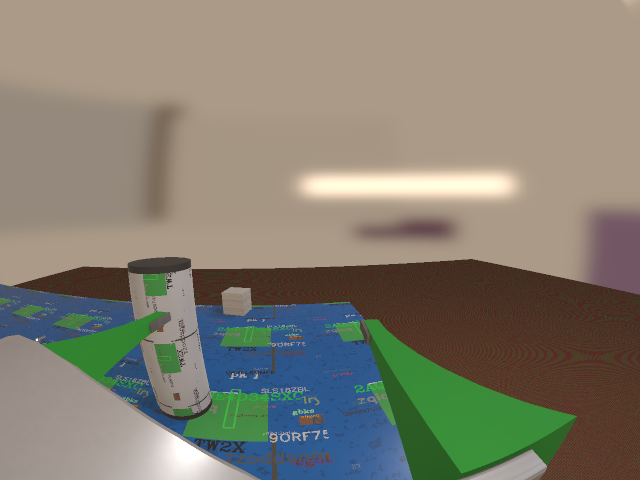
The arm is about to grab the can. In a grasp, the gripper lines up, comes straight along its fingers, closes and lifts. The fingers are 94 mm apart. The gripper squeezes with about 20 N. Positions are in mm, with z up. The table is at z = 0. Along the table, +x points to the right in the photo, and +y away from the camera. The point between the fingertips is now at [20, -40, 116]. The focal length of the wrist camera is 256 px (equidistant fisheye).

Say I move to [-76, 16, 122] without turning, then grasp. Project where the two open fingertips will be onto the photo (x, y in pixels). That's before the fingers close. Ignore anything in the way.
[116, 274] and [209, 280]

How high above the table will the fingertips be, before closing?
122 mm

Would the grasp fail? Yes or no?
No
